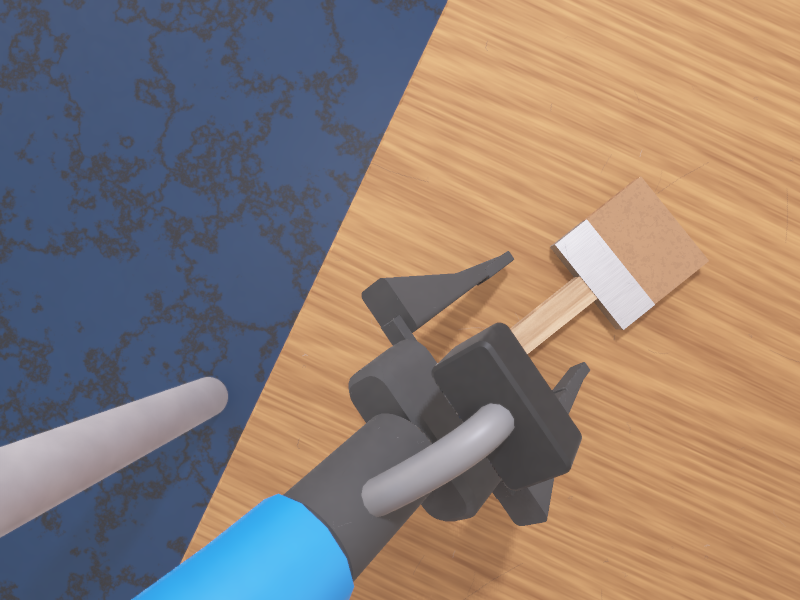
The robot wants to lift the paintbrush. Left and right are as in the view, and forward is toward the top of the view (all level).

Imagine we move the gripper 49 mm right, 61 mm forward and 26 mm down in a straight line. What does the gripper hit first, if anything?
The table
